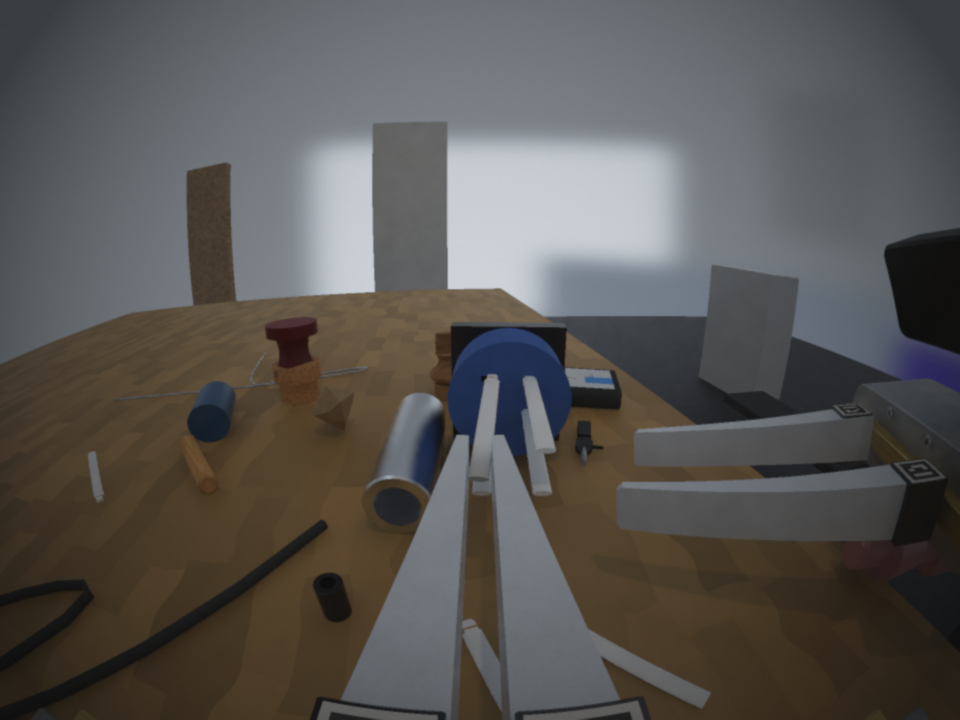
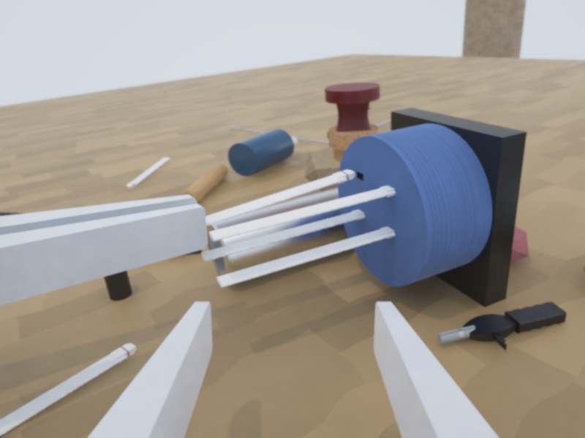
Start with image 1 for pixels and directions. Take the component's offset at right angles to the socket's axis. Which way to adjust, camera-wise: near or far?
Far.
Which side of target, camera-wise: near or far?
Near.
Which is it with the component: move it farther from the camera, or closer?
Move it farther from the camera, 3.5 mm.
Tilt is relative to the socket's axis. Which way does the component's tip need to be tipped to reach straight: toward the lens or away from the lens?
Away from the lens, by 6°.
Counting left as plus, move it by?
3.2 mm
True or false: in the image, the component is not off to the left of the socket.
True
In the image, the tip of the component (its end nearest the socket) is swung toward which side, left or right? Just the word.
right
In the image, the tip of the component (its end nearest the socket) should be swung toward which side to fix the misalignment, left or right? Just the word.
left
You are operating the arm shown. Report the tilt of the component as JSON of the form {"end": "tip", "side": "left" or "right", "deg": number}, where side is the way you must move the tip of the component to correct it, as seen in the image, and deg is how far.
{"end": "tip", "side": "left", "deg": 3}
